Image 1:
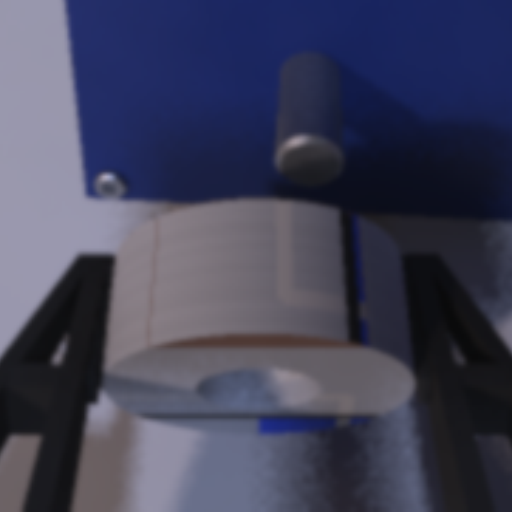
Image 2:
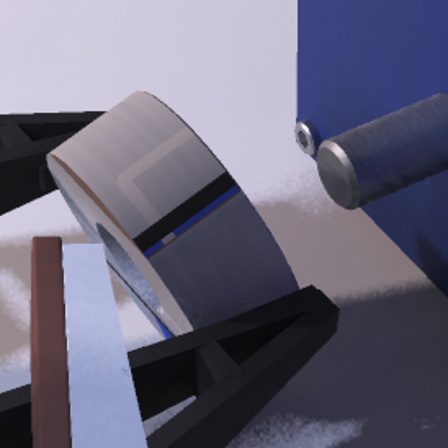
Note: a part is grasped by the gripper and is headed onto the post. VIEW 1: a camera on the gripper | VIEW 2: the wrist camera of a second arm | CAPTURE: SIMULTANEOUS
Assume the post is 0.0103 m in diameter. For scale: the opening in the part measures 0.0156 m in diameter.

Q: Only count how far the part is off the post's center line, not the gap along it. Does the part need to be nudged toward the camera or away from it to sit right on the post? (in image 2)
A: Toward it
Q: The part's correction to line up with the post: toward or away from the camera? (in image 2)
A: Toward
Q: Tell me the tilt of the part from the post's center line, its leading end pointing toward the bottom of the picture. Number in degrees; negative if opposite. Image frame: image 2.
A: -13
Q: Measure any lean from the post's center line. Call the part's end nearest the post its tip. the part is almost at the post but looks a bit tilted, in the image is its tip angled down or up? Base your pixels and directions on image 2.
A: its tip is angled up.
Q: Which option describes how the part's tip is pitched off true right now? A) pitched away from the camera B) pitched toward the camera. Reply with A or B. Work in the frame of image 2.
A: B
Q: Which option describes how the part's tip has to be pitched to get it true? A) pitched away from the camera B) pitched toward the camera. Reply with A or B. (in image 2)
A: A
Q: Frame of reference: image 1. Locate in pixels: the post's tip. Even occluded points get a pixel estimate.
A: (309, 165)
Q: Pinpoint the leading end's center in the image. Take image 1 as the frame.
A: (258, 262)
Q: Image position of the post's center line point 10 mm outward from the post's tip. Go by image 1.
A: (308, 220)
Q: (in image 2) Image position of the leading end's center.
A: (217, 204)
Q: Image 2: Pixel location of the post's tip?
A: (334, 177)
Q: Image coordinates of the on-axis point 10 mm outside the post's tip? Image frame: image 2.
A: (271, 203)
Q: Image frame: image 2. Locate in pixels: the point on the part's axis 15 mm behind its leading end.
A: (130, 267)
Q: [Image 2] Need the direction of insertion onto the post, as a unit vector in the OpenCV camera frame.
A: [0.89, -0.37, 0.27]
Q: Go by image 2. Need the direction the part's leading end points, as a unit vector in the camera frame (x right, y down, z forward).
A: [0.81, -0.58, 0.11]
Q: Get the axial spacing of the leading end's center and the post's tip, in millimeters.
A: 15 mm
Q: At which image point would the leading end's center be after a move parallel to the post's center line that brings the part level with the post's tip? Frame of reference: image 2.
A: (306, 166)
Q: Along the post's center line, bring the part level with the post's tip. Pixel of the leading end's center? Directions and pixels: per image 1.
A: (264, 178)
